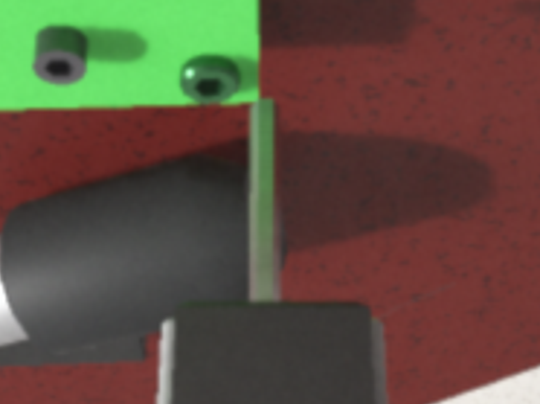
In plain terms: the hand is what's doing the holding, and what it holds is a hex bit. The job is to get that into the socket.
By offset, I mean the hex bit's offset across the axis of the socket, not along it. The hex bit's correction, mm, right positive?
-22.2 mm
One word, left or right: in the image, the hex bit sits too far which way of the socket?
right
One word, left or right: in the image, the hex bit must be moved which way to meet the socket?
left
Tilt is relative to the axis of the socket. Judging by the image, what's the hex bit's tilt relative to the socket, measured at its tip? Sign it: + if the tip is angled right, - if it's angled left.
2°
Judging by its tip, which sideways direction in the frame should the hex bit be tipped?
Left
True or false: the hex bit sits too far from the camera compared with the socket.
True
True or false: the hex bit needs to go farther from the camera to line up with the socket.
False
